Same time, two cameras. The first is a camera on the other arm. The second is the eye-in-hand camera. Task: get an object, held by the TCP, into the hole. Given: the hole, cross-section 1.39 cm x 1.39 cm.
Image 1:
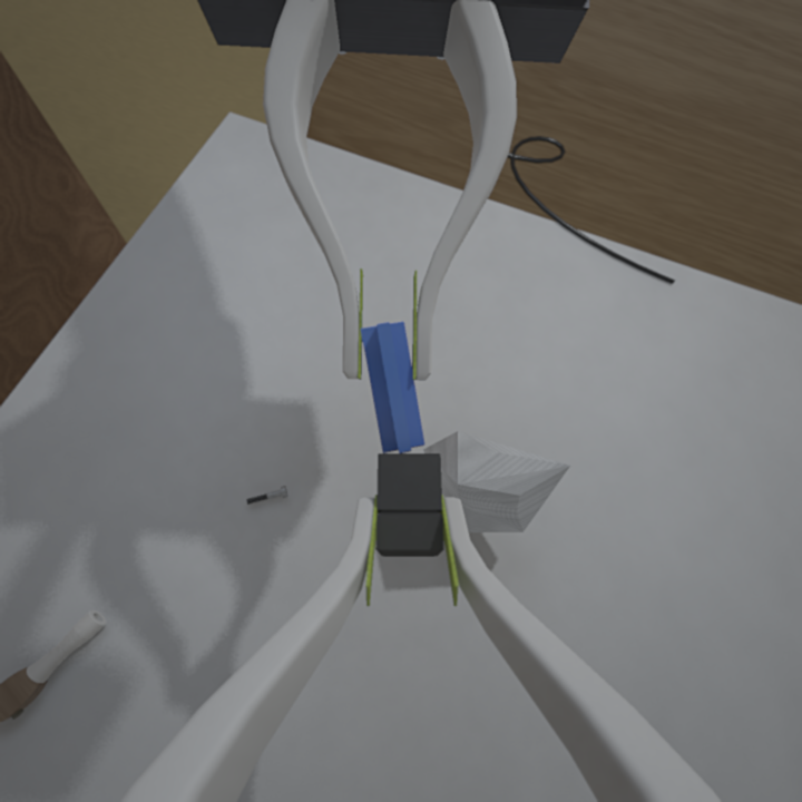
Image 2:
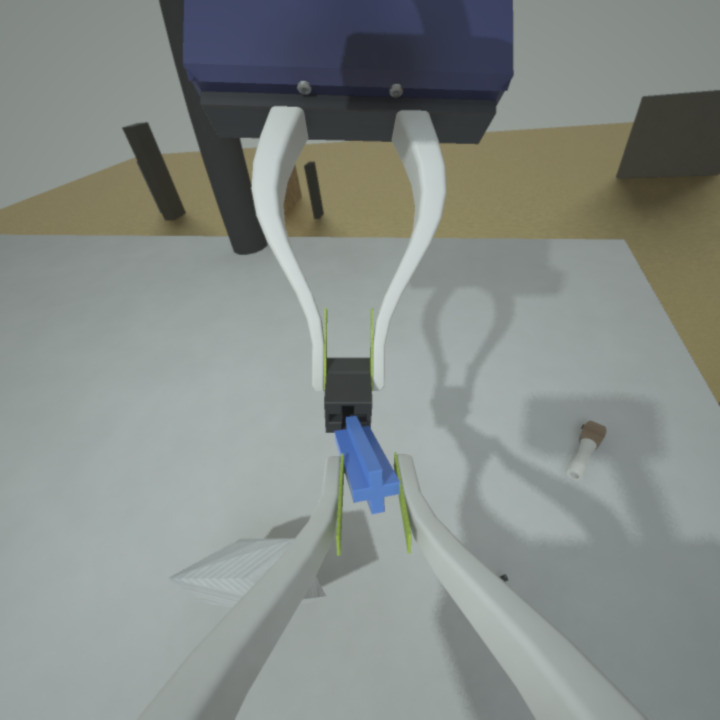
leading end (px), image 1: [403, 448]
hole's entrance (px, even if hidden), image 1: [408, 460]
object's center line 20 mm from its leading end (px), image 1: [392, 384]
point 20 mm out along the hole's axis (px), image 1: [408, 397]
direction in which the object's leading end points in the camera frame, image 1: [0.17, 0.98, 0.09]
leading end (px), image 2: [352, 432]
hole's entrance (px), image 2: [348, 418]
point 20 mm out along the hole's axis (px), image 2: [347, 465]
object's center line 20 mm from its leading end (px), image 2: [363, 459]
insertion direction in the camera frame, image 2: [-0.02, -0.65, 0.76]
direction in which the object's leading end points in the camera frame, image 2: [-0.20, -0.24, 0.95]
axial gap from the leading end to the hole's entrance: 4.3 mm
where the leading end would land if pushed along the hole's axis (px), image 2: [352, 423]
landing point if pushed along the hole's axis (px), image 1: [403, 462]
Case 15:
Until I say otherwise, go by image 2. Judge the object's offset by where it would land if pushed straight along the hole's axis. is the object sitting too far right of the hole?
yes
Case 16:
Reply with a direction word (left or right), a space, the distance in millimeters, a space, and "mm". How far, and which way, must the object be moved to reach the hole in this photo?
left 1.5 mm
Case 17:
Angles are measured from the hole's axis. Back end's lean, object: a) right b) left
a
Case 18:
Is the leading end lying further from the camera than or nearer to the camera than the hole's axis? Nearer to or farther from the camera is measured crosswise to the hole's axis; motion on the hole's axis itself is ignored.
further
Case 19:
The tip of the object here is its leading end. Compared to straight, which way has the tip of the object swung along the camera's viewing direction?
Away from the camera
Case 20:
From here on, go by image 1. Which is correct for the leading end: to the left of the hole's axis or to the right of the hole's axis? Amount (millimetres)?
left, 1.5 mm
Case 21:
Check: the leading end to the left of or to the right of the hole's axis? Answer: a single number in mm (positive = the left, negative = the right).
1.5
